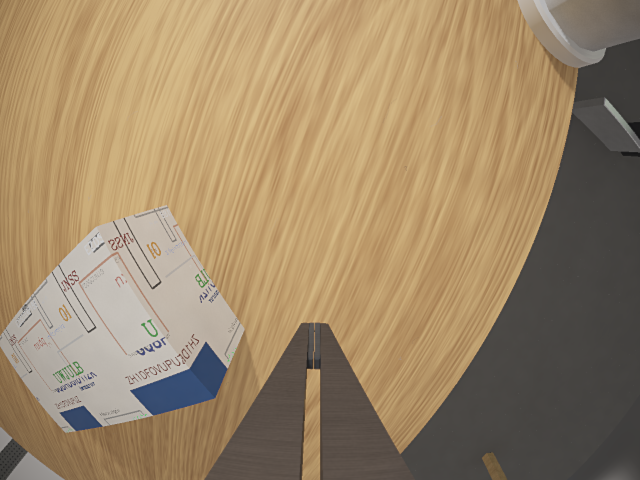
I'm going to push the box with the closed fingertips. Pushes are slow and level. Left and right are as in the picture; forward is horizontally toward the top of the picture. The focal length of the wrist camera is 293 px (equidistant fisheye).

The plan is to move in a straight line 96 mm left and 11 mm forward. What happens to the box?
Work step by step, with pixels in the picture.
The push goes from (314, 327) to (123, 295).
In the picture, it goes mostly left.
The center of mass is at (96, 341). Projected to the push's height, it's at (79, 356).
The push's line passes above the center of mass.
Pushing left, above the center of mass, turns it counterclockwise.
Answer: It slides, and turns counterclockwise by about 10° (seen from above).

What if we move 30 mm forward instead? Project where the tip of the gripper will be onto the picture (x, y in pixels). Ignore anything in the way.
(314, 262)

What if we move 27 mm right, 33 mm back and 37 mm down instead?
(361, 341)

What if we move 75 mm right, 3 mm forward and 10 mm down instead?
(462, 305)
